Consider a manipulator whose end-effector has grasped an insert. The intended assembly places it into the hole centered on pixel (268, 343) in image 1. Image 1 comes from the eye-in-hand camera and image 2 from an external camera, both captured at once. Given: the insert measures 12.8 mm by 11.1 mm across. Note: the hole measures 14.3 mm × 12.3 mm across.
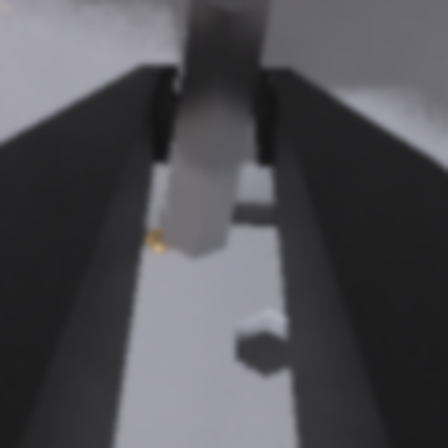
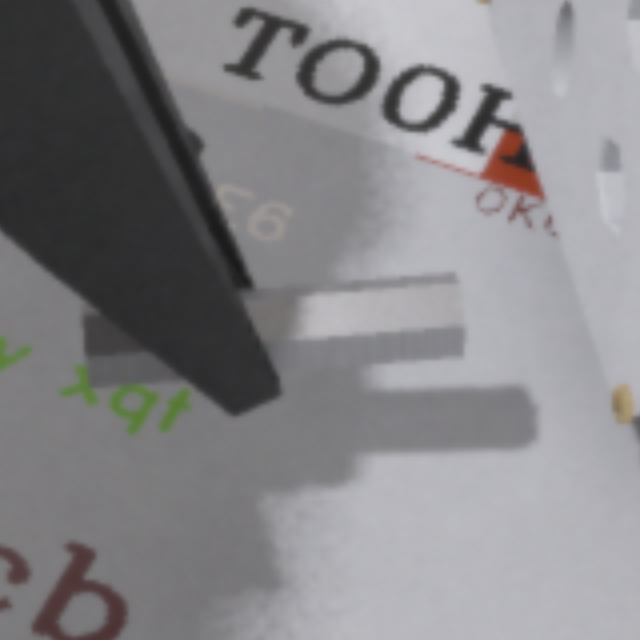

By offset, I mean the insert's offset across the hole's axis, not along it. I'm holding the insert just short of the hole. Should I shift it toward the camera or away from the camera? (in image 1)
I should shift it toward the camera.
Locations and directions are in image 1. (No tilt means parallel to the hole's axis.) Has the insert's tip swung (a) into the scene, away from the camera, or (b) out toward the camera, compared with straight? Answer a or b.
b
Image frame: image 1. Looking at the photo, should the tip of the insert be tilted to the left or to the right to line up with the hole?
To the right.
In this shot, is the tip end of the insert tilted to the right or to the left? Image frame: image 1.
It's tilted to the left.
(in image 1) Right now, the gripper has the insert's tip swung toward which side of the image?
Left
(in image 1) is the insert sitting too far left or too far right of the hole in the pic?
too far left
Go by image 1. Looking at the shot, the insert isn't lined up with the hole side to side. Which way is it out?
Left
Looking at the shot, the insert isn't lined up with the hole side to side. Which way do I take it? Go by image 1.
Right
